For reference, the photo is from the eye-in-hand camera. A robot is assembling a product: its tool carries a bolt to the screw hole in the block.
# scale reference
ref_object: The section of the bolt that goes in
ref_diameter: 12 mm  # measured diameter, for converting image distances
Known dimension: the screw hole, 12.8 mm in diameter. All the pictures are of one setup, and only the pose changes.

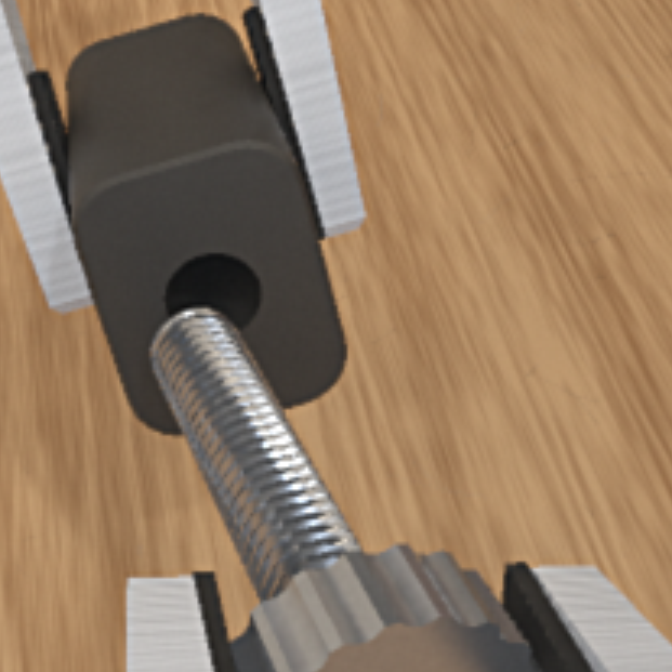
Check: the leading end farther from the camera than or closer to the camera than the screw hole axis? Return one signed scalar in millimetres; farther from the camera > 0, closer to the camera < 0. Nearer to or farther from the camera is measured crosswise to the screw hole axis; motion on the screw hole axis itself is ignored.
4
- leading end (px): [193, 345]
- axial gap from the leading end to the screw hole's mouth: 4 mm

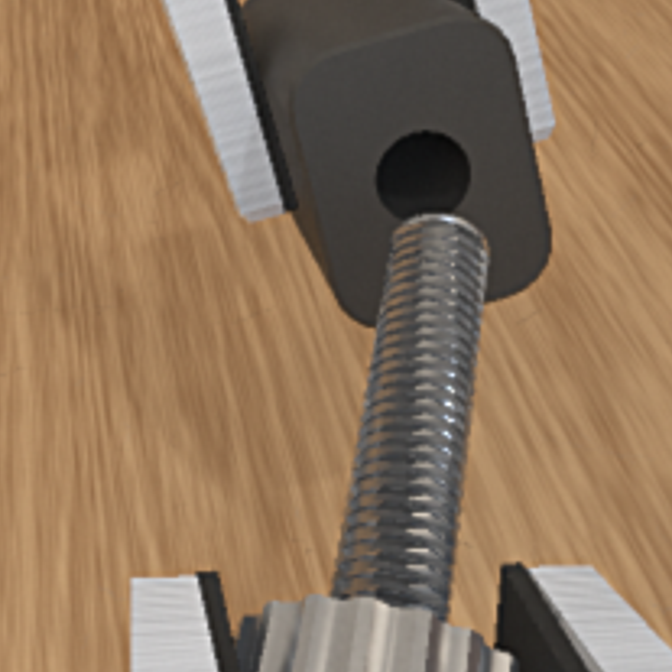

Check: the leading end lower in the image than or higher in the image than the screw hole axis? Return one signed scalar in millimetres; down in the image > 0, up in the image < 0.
5
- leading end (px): [440, 244]
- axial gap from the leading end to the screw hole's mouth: 14 mm
